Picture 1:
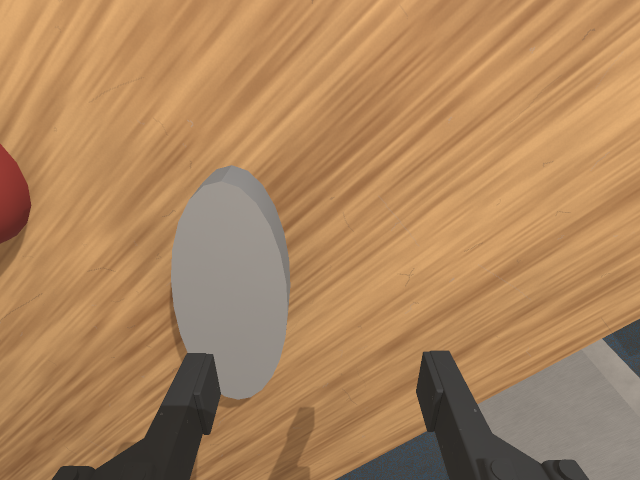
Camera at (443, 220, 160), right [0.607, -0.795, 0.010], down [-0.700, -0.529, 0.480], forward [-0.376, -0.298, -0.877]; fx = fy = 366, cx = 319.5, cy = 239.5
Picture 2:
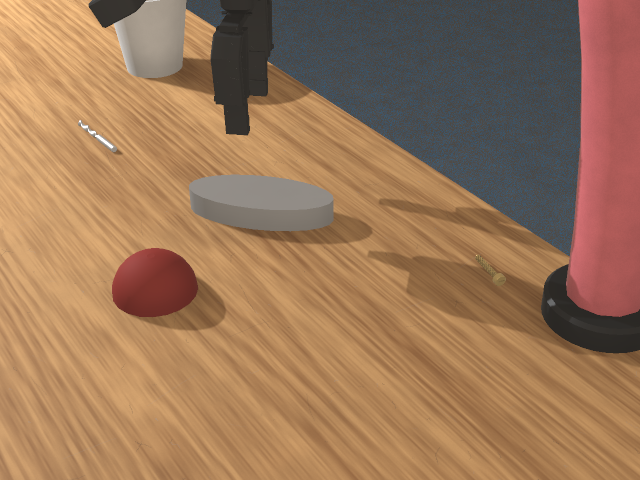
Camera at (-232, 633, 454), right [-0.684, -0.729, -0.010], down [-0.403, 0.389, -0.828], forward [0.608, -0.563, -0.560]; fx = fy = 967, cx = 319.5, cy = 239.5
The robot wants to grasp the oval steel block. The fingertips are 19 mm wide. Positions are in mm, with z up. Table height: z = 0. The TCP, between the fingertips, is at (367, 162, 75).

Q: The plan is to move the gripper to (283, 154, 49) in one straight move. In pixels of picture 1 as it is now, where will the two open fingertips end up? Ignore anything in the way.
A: (156, 435) and (293, 434)

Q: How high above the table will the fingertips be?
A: 49 mm

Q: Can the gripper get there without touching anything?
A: Yes
